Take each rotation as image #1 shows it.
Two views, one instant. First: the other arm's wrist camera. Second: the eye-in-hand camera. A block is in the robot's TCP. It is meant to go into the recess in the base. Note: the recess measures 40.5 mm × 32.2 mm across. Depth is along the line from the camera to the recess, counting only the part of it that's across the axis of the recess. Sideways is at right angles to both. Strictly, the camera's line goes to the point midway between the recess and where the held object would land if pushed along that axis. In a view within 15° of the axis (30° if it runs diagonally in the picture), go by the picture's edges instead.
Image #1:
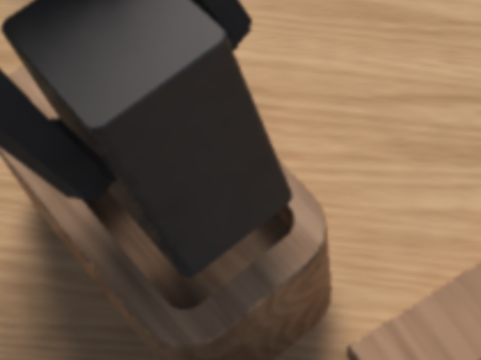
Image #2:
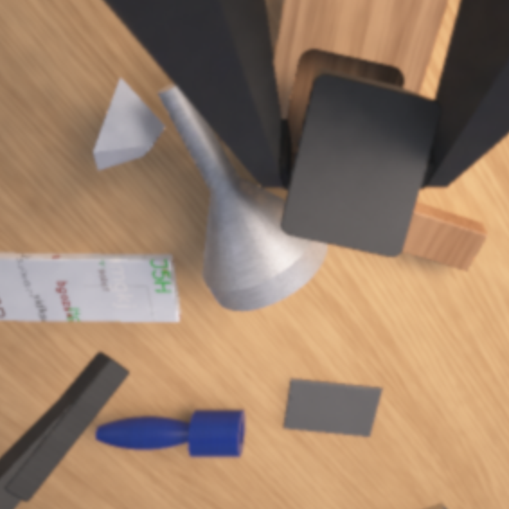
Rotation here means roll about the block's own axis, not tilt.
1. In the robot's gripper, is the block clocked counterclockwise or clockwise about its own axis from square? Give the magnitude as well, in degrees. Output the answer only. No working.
clockwise, 14°
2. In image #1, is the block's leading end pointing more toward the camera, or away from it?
away
